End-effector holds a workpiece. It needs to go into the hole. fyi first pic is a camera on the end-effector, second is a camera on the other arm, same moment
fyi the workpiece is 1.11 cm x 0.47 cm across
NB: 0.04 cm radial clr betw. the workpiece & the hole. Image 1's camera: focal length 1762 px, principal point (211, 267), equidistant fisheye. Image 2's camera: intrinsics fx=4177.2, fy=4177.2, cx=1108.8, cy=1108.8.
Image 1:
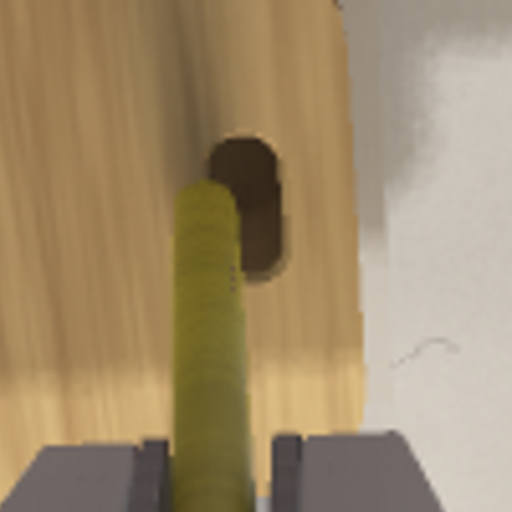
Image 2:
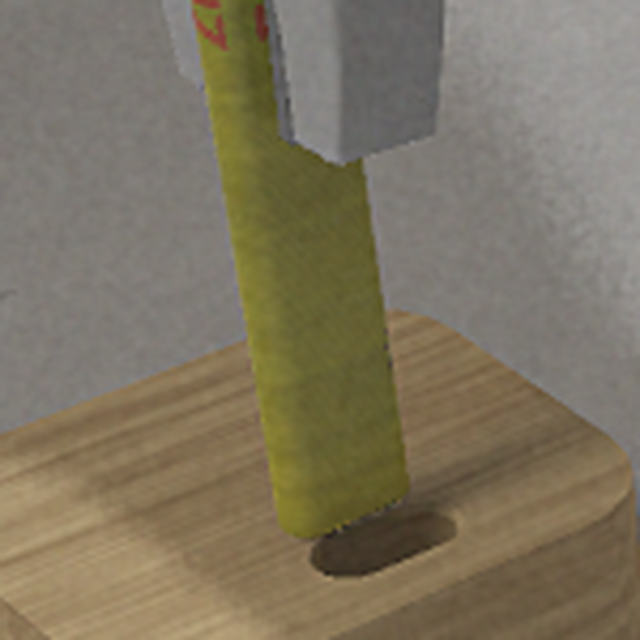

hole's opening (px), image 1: (246, 209)
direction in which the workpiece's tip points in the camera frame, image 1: [-0.01, -0.49, 0.87]
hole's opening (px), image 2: (387, 539)
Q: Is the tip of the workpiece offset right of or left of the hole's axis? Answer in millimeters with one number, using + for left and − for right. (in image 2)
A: 2.9
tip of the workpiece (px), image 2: (345, 511)
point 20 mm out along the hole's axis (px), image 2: (359, 309)
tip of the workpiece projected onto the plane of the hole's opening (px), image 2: (348, 530)
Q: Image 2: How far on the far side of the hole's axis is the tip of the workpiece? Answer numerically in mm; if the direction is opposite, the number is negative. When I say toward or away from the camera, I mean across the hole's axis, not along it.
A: 1.9
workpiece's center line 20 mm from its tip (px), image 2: (310, 284)
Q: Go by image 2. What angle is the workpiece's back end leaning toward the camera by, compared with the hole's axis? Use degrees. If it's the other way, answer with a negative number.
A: 2
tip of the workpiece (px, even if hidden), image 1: (208, 241)
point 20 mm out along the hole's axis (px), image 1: (251, 342)
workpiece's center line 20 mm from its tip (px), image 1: (212, 388)
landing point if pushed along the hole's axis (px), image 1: (208, 231)
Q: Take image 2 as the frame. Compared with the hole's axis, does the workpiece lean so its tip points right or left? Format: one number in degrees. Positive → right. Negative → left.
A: 1
